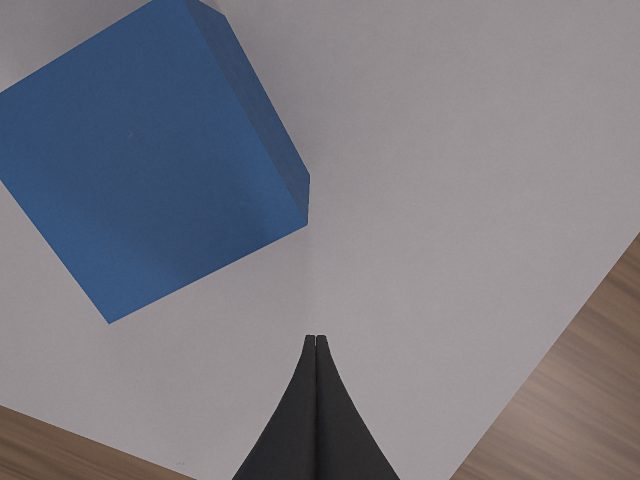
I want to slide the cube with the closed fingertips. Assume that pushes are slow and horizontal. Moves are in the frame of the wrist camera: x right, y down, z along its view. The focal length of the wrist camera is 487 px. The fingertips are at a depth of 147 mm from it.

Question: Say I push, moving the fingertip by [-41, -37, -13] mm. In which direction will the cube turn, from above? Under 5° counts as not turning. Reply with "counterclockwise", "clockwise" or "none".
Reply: clockwise

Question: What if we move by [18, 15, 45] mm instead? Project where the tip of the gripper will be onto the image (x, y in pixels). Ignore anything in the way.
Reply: [362, 358]

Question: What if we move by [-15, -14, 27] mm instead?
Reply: [275, 288]

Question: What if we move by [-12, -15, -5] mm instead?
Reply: [273, 296]

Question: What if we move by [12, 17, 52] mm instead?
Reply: [345, 358]

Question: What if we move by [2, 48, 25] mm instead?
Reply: [322, 464]

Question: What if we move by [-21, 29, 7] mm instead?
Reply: [249, 431]

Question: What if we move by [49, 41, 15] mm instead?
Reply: [464, 458]
